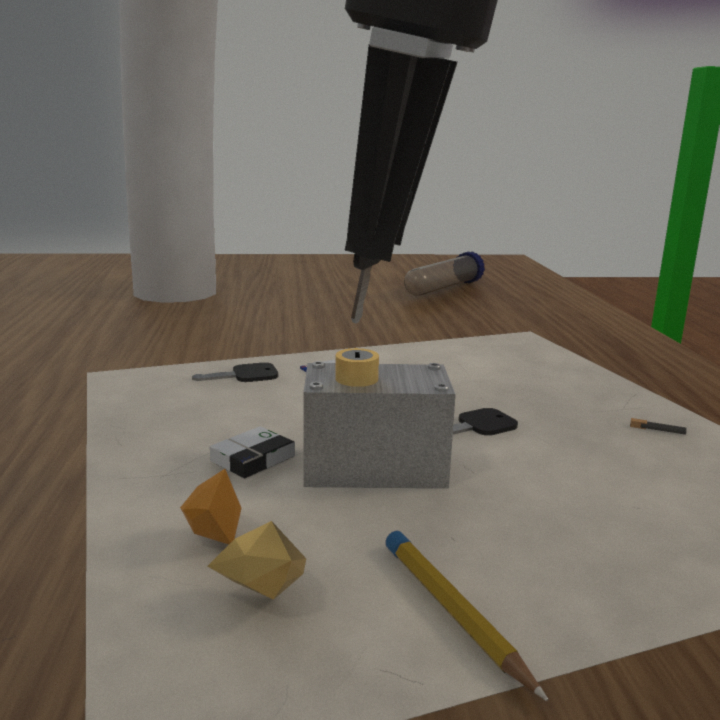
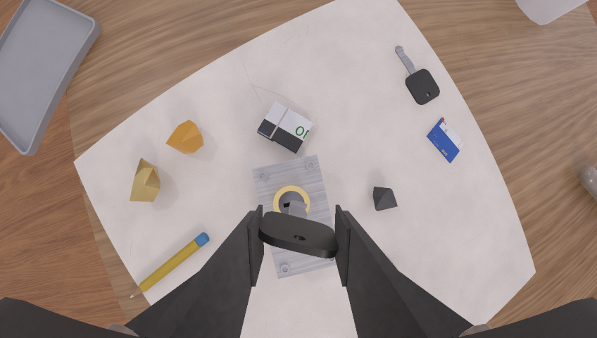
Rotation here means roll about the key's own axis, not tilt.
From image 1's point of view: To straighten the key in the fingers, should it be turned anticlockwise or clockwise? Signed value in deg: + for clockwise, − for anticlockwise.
-15

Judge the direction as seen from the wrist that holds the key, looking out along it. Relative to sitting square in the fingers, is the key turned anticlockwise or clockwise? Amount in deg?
Clockwise, 15°

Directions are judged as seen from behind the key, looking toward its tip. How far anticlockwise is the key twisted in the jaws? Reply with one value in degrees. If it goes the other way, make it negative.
-15
